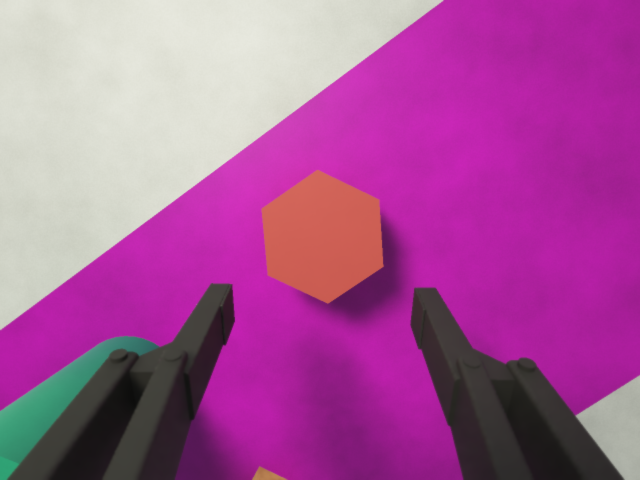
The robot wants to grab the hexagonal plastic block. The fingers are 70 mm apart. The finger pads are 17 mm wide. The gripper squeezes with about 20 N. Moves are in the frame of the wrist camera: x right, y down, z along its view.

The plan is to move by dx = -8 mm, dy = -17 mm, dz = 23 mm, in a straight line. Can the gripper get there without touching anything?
Yes
